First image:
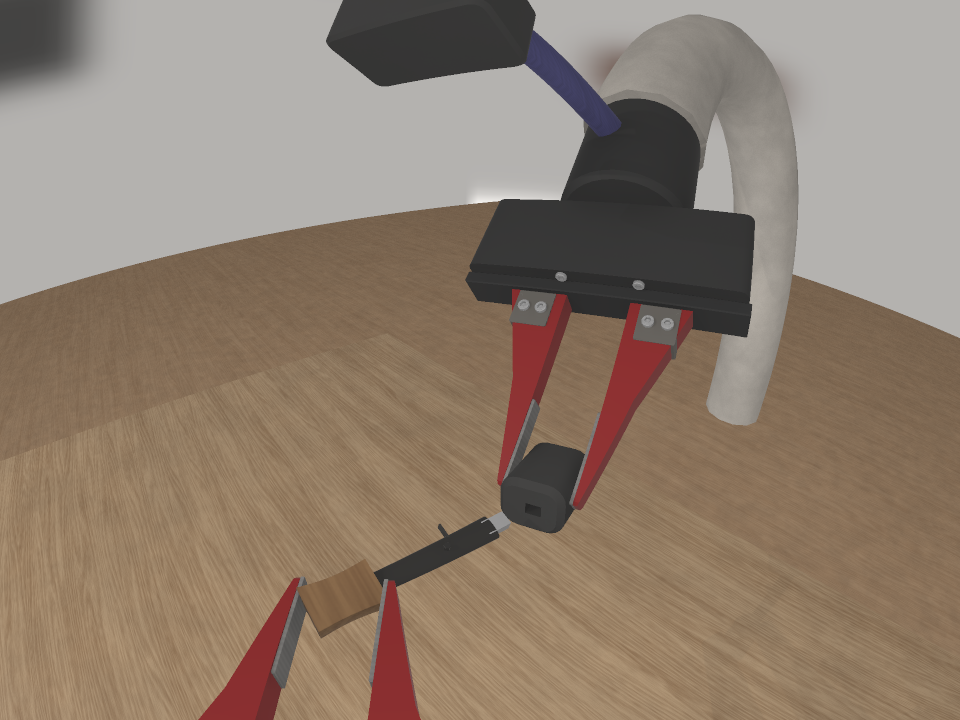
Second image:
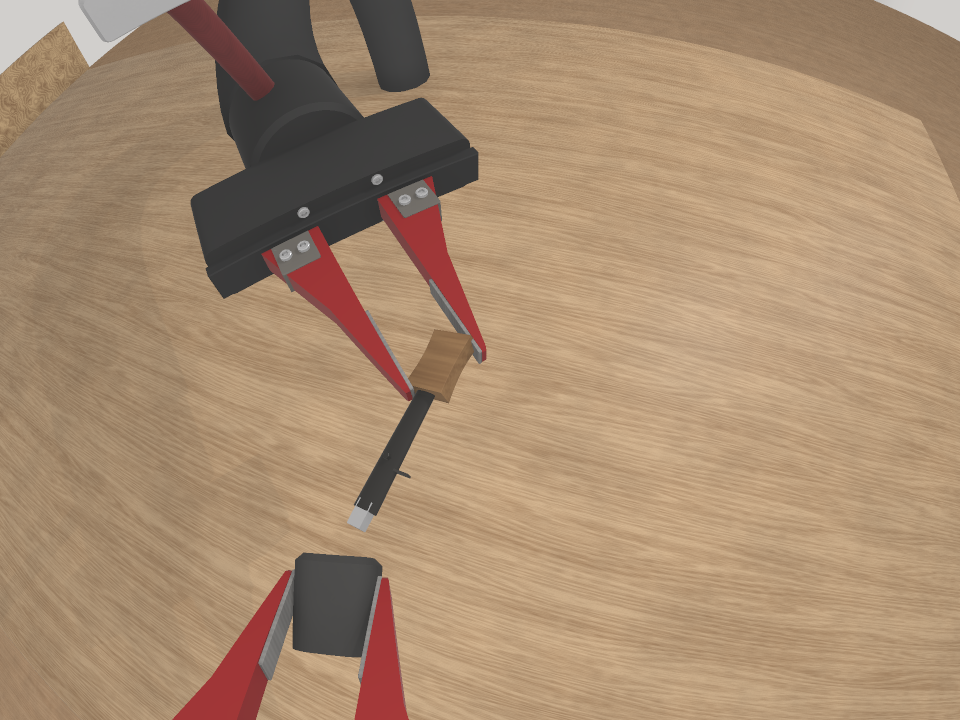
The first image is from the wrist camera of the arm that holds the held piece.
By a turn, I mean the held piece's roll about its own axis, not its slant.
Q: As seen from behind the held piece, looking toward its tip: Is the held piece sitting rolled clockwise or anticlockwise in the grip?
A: clockwise
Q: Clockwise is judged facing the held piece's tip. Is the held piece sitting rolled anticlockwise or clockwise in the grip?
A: anticlockwise
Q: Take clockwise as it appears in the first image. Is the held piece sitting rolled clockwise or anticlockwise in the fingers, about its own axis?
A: clockwise
